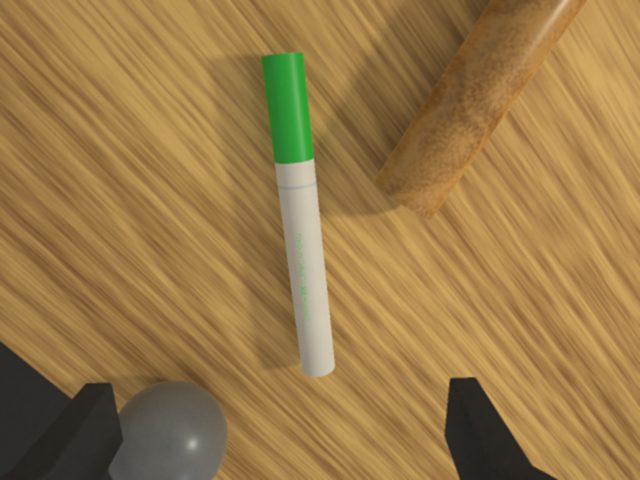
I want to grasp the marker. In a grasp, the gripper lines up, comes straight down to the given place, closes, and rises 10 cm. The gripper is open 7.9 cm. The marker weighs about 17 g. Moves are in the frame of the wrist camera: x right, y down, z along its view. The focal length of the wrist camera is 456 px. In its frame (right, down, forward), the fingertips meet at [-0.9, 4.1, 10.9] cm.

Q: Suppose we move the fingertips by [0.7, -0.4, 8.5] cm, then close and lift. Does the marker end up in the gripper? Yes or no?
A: No

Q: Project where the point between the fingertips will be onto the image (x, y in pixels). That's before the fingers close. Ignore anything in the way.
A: [313, 327]

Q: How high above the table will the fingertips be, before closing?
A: 2.4 cm

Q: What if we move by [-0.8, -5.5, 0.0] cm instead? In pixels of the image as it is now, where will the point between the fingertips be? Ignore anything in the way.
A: [246, 181]

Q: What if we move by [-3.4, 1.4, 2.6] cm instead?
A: [174, 425]

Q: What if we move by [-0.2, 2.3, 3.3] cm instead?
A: [285, 444]

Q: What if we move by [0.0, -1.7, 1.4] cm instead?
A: [286, 330]

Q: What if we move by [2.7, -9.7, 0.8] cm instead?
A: [389, 23]

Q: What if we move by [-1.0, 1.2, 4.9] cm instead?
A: [266, 393]
